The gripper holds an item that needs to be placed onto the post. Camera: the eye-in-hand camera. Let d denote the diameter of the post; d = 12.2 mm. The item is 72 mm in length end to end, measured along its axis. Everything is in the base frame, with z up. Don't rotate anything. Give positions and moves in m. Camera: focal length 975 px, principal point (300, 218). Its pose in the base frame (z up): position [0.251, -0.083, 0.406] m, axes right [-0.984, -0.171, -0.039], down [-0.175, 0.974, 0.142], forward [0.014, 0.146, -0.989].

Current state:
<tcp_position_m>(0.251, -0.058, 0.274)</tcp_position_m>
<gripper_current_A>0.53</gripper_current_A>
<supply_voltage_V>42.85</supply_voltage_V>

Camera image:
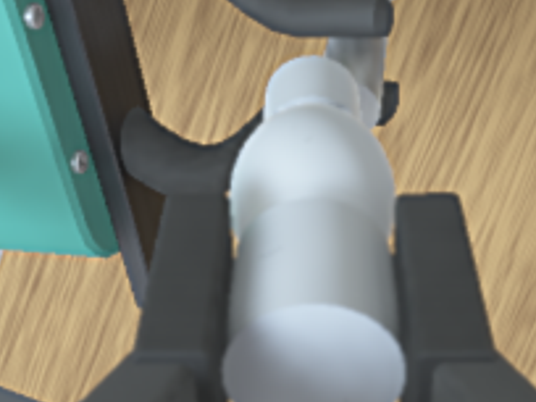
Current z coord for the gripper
0.274 m

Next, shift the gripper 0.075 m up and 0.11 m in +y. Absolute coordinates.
(0.251, 0.052, 0.349)
